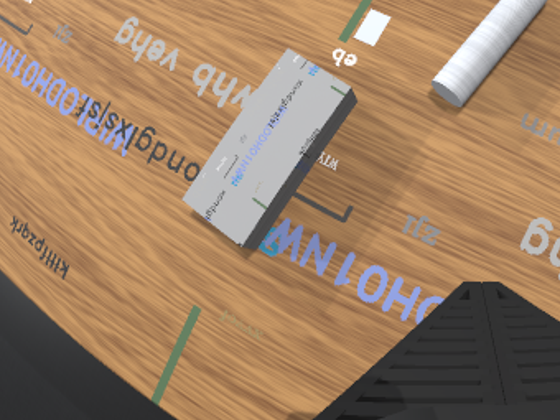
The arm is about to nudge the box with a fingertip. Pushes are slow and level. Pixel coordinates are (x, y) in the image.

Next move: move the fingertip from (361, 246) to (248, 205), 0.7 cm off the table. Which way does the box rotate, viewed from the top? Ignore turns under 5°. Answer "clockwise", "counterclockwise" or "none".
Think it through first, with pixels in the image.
In the image, it goes mostly left.
The center of mass is at (270, 149).
The push's line passes below the center of mass.
Pushing left, below the center of mass, turns it clockwise.
Answer: clockwise
